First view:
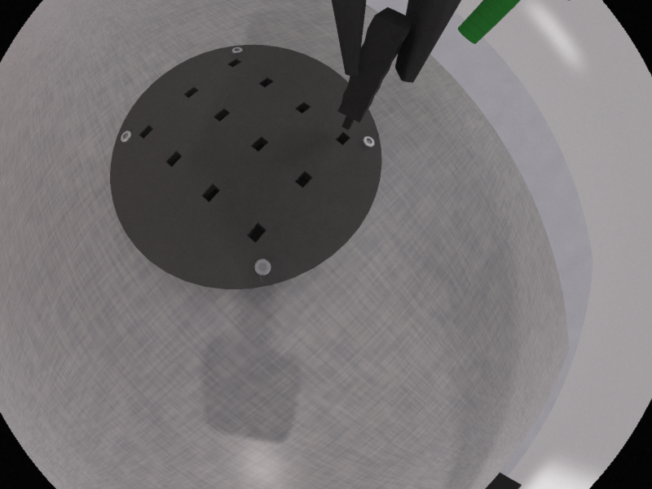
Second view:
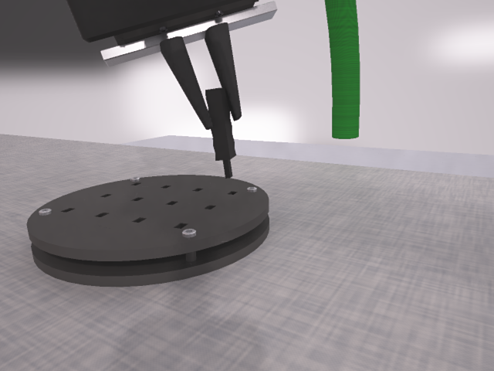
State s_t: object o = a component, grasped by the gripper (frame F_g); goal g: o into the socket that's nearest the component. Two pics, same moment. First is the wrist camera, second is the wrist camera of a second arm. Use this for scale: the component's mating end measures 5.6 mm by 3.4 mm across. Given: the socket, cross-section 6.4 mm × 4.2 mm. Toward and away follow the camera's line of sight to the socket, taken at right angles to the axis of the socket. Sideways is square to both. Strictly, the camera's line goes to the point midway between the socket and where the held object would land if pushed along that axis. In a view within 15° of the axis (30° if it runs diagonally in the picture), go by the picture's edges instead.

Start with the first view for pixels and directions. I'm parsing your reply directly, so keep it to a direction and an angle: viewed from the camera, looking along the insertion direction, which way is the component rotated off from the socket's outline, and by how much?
counterclockwise 10°
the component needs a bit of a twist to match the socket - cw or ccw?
cw
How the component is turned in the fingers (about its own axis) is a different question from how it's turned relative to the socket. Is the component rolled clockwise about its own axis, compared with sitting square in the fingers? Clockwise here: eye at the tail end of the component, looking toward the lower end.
Yes
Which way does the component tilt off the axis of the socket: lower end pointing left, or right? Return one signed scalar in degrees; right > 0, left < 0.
+6
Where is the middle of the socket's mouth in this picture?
[343, 138]
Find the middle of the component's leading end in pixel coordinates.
[347, 124]
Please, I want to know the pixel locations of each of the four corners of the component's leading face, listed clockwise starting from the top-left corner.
[346, 119], [353, 123], [348, 130], [341, 126]
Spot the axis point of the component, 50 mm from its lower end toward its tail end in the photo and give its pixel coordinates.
[389, 32]
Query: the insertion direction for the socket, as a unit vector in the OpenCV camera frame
[-0.26, 0.13, 0.96]
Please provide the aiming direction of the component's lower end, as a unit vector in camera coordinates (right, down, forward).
[-0.17, 0.19, 0.97]
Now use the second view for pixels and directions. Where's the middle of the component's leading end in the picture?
[229, 177]
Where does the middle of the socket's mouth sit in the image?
[232, 192]
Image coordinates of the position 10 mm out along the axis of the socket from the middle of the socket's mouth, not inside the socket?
[231, 178]
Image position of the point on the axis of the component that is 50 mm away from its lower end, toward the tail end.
[217, 98]
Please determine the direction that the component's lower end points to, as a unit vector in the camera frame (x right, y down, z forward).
[0.13, 0.96, 0.23]
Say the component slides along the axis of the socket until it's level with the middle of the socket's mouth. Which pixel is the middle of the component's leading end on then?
[229, 192]
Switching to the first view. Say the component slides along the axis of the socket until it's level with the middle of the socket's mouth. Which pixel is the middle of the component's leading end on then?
[340, 136]
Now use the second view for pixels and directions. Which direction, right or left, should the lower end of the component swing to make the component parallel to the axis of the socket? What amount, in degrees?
Left, 6°
